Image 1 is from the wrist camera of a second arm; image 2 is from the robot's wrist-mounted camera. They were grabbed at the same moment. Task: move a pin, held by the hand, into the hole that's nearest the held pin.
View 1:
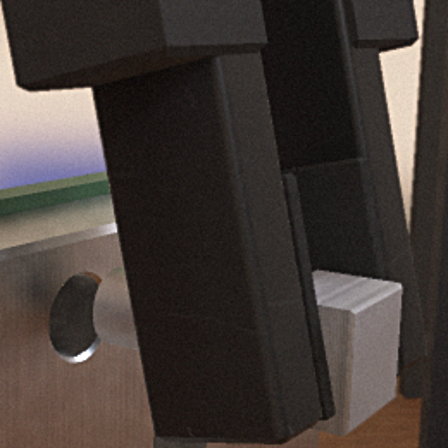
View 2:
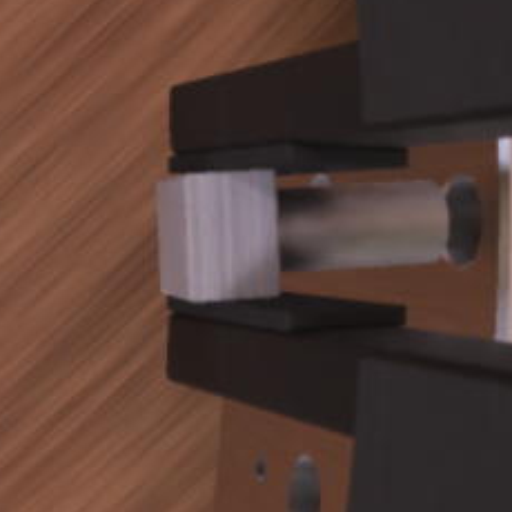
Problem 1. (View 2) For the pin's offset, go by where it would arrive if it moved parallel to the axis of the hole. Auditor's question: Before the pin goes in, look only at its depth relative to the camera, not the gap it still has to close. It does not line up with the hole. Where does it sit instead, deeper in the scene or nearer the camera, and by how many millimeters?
Nearer the camera, 3 mm
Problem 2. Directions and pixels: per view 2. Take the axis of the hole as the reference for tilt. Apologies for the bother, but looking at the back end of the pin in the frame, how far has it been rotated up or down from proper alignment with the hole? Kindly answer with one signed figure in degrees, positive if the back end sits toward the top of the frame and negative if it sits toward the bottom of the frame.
-3°
